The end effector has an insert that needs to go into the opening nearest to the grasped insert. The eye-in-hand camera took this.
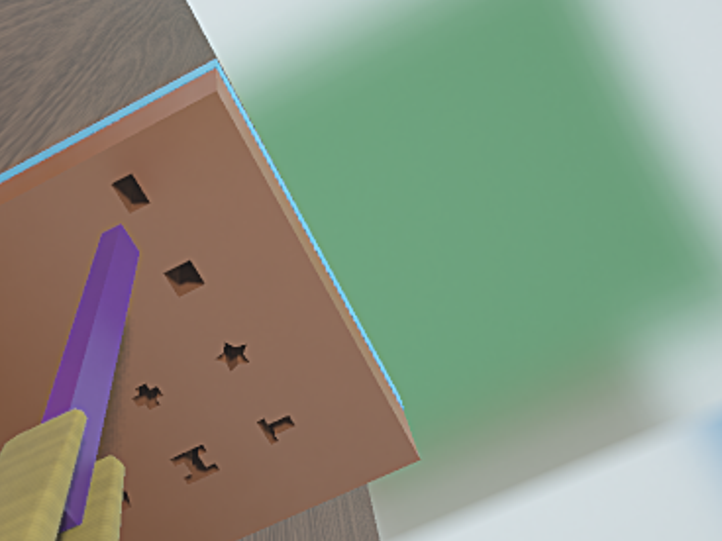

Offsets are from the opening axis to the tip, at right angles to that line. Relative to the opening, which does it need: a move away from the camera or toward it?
toward
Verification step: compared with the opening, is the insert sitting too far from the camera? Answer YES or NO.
YES
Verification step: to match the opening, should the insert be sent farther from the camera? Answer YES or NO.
NO
